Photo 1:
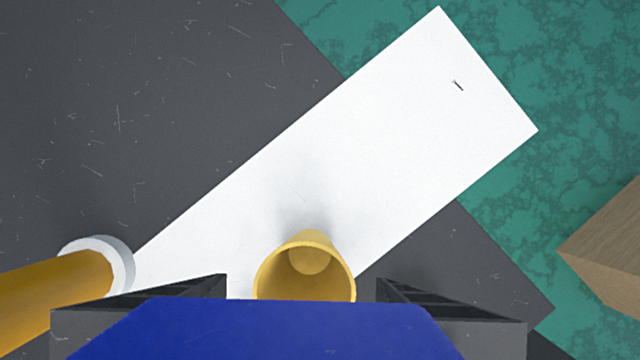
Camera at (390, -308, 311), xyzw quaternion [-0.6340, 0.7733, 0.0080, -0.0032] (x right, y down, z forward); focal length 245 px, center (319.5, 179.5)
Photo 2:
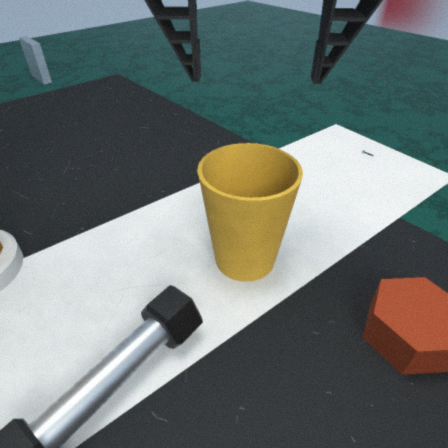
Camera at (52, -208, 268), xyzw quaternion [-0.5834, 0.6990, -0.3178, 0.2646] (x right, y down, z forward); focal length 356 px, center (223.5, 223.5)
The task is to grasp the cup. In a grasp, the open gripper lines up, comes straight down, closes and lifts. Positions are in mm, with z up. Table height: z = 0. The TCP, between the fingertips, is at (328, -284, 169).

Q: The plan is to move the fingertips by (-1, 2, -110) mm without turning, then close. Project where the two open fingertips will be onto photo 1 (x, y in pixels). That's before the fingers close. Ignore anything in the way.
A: (266, 238) and (350, 241)

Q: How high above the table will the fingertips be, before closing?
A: 59 mm

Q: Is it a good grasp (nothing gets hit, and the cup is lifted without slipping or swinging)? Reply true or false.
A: true
